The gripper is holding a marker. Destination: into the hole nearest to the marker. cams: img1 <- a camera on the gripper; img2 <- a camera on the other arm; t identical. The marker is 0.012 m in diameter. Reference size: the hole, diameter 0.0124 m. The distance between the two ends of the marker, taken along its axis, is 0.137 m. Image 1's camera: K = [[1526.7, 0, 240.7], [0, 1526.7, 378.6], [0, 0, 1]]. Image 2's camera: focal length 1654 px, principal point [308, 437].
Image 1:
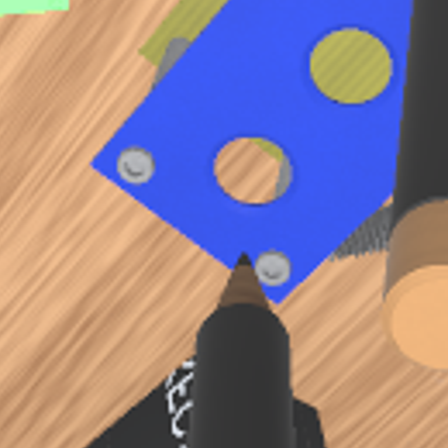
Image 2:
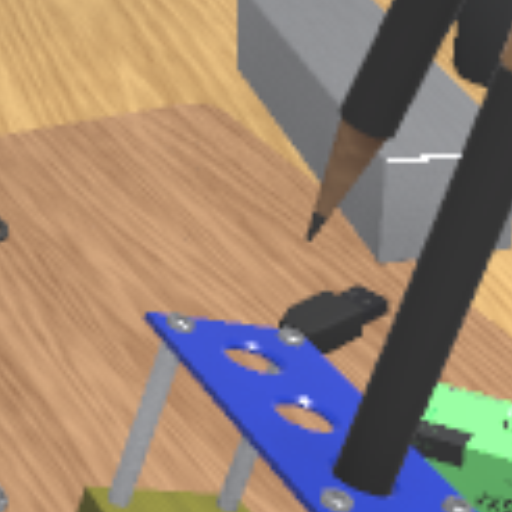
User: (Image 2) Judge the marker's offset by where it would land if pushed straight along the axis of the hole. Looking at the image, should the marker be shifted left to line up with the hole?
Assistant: Yes
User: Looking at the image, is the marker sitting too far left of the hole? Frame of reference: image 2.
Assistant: No
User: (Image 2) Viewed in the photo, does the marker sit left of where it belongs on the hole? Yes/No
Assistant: No
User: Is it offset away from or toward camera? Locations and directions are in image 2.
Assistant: Toward
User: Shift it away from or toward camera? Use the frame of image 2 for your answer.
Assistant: Away
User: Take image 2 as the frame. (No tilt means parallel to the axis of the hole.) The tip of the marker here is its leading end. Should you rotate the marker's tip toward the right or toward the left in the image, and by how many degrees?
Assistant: Toward the right, 5°
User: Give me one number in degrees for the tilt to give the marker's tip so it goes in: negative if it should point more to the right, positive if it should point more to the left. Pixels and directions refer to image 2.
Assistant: -5°
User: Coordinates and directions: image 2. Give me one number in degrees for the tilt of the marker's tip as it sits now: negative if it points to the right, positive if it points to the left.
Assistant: +5°
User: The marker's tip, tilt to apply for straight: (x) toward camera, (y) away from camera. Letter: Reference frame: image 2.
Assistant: x
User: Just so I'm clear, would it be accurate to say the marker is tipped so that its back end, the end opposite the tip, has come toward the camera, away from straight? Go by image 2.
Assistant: Yes
